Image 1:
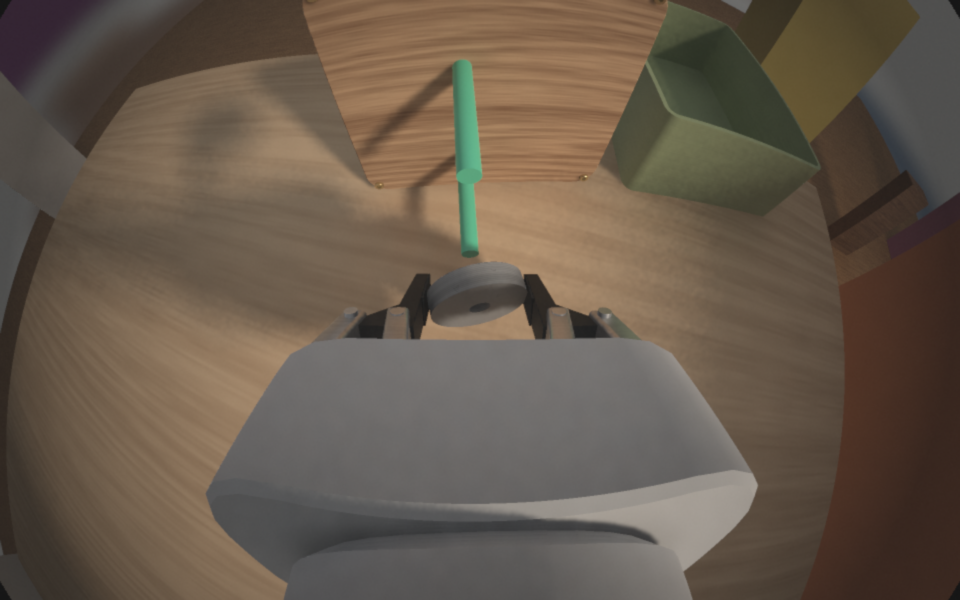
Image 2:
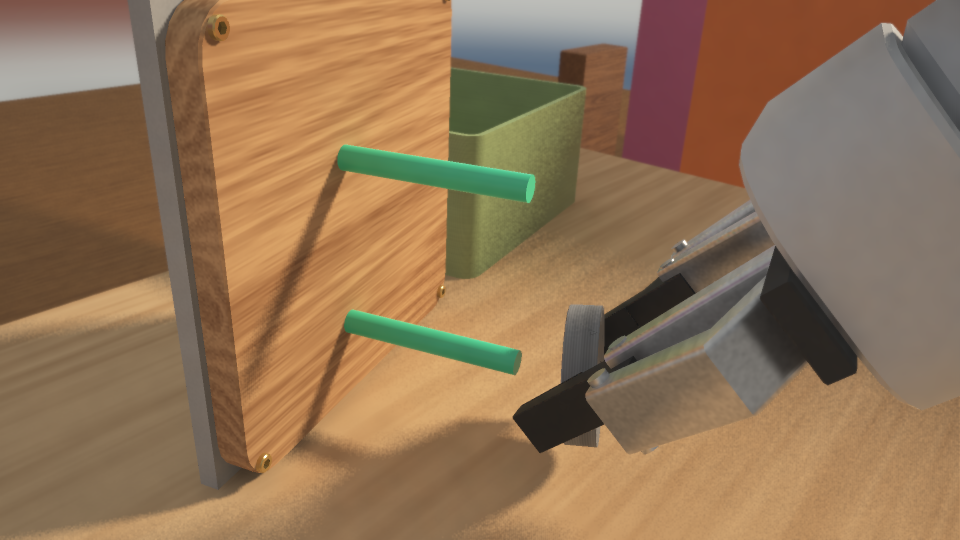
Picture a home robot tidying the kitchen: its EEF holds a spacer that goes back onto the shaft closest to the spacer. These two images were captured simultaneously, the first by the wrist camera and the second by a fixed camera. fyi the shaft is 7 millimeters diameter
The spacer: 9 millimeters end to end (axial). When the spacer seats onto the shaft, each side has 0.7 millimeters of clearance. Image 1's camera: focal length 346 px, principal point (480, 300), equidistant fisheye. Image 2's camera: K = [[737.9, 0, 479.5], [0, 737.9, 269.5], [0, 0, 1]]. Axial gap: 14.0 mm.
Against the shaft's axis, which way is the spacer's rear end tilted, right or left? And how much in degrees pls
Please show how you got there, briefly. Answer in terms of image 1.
Leading end at (474, 287)
10 mm back along its center line: (480, 310)
If it were straight, that would be at (476, 312)
The difference has a component of 4.7 px right
At about 2.68 px/mm, that's 4.7 / 2.68 = 1.8 mm
Its rear end leans asin(1.8 / 10) = 10° that way, so its leading end points left
Final answer: 10° right
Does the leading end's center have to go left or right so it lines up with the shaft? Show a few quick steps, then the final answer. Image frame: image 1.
Leading end at (474, 287), shaft at (470, 254)
Gap along the axis ≈ 14.0 mm
Pushed straight on, it lands at (472, 254)
Its miss has a component of 2.2 px right
Scale that way ≈ 2.52 px/mm
Offset = 2.2 / 2.52 = 0.9 mm
Final answer: left
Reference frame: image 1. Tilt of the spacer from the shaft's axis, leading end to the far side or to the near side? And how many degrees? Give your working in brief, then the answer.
Leading end at (474, 287)
10 mm back along its center line: (480, 310)
If it were straight, that would be at (476, 312)
The difference has a component of 0.7 px to the near side
At about 0.71 px/mm, that's 0.7 / 0.71 = 1.0 mm
Its rear end leans asin(1.0 / 10) = 6° that way, so its leading end points to the far side
Final answer: 6° to the far side
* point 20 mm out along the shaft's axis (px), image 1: (473, 302)
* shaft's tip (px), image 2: (517, 362)
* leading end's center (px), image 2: (567, 373)
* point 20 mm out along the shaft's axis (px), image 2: (588, 380)
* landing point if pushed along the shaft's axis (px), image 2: (518, 361)
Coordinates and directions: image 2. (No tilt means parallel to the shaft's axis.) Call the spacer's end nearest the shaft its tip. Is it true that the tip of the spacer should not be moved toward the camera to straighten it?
Yes
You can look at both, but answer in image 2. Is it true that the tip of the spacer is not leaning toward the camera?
No
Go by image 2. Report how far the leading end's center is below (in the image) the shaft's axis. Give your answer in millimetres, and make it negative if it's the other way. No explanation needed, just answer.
-0.5
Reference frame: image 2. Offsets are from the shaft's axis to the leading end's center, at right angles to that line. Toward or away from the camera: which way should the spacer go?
Toward the camera
